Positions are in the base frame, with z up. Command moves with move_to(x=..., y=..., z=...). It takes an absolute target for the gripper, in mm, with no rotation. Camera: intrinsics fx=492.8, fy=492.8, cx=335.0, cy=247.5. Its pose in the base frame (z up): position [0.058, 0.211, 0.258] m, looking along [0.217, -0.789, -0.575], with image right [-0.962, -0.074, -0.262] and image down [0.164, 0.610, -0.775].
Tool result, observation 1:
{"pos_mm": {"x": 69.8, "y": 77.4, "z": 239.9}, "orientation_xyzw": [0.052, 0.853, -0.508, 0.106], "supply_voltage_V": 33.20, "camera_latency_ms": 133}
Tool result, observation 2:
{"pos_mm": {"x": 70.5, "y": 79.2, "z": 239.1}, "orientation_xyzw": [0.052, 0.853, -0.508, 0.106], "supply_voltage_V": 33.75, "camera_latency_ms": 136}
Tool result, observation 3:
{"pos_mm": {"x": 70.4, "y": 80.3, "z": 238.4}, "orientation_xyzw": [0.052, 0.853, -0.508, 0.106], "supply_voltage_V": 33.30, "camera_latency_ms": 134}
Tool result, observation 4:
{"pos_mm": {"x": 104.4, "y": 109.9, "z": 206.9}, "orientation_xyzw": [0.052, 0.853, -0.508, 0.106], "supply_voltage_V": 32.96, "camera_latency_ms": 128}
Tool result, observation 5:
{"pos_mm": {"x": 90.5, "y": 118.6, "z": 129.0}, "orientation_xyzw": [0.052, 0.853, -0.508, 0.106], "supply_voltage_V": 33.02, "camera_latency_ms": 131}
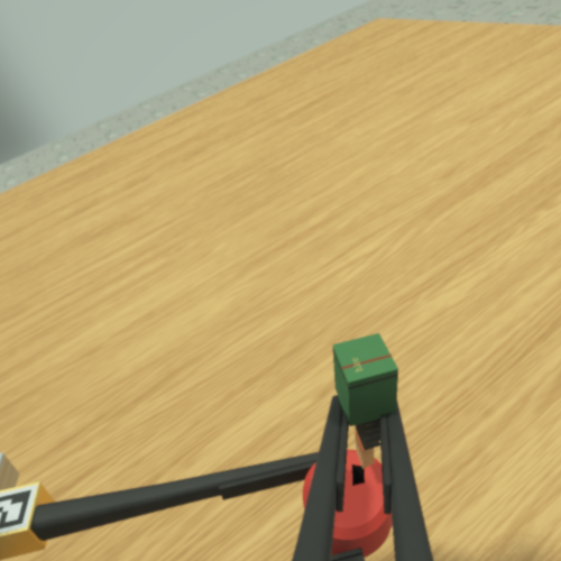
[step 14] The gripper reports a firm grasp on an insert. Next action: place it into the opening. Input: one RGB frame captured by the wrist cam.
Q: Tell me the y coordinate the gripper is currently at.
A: 118.6 mm

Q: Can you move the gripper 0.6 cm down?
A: move_to(x=90.5, y=118.6, z=123.0)

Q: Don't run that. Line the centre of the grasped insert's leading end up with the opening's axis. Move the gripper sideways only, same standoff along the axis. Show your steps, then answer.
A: Now at {"x": 90.5, "y": 118.6, "z": 129.0}
Move by {"x": 2.4, "y": 1.0, "z": 0.5}
x: 90.5 + 2.4 = 92.9
y: 118.6 + 1.0 = 119.6
z: 129.0 + 0.5 = 129.5
So: move_to(x=92.9, y=119.6, z=129.5)

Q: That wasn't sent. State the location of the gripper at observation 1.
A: {"x": 69.8, "y": 77.4, "z": 239.9}
